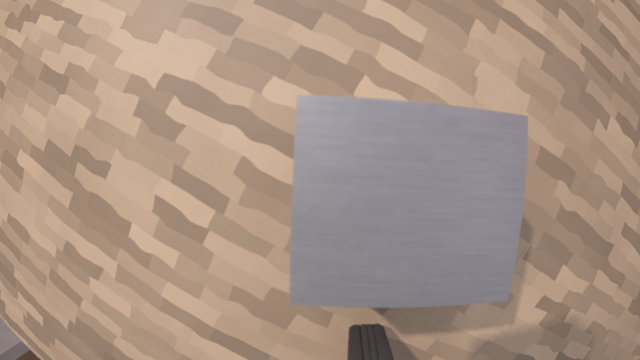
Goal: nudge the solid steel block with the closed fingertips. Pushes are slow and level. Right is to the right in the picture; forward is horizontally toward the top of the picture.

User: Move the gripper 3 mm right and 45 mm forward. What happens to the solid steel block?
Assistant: It slides along with almost no turn.

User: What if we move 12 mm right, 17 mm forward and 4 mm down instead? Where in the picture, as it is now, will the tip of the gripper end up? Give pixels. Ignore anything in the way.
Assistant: [395, 286]
